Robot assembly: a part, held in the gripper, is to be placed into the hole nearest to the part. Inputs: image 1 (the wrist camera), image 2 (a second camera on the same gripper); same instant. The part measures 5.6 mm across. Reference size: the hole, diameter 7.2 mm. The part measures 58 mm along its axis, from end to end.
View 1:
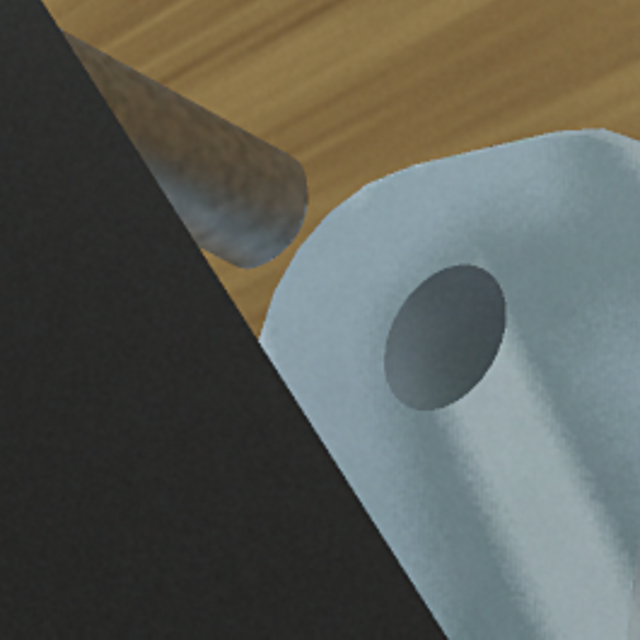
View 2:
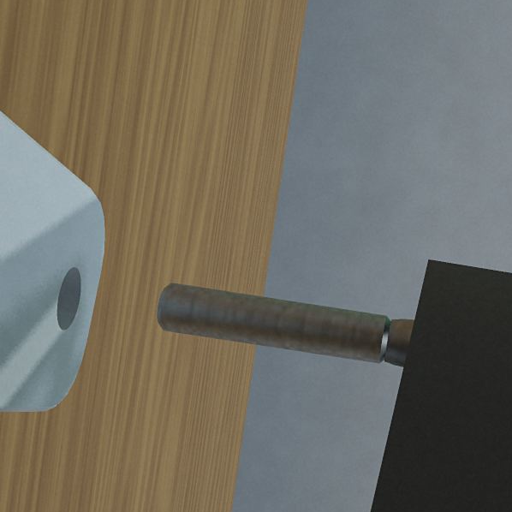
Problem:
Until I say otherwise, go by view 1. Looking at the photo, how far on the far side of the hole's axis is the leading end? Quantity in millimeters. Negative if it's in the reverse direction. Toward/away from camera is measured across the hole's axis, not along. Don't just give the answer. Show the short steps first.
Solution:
View 1: leading end at (271, 215), hole at (443, 336)
View 2: leading end at (163, 306), hole at (69, 298)
Let g be the gap along the axis, d the offset away from view 1's camera, and s the offset downward in view 1
s ≈ -0.6 mm
In view 1 it looks 8.7 mm out along the axis: 0.78 g + 0.63 d = 8.7
In view 2 it looks -0.8 mm across the axis (down is positive): -0.82 d - 0.57 s = -0.8
Solving: g = 10.0 mm, d = 1.4 mm
Final answer: 1.4
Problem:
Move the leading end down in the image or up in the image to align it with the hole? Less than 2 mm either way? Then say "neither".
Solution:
neither
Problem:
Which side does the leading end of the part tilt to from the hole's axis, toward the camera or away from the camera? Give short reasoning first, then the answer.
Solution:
If it were straight, the part would be seen about 55° from end-on
It's seen about 54° from end-on
Its rear end leans 55 - 54 = 1° toward the camera, so its leading end points away from the camera
Final answer: away
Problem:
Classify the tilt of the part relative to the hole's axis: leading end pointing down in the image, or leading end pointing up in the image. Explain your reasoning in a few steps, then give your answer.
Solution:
Leading end at (271, 215)
10 mm back along its center line: (100, 123)
If it were straight, that would be at (102, 111)
The difference has a component of 11.3 px down in the image
At about 22.8 px/mm, that's 11.3 / 22.8 = 0.5 mm
Its rear end leans asin(0.5 / 10) = 3° that way, so its leading end points up in the image
Final answer: up
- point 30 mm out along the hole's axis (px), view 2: (336, 339)
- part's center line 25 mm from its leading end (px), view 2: (380, 339)
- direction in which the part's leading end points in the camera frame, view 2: [-0.99, -0.15, -0.02]
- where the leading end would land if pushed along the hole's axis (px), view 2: (74, 292)
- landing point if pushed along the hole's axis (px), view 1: (433, 315)
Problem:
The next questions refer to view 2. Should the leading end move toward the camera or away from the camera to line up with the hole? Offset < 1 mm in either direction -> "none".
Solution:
toward
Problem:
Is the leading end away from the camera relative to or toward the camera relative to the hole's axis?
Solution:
away
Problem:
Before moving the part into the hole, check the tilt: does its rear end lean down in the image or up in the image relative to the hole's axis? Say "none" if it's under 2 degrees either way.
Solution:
none
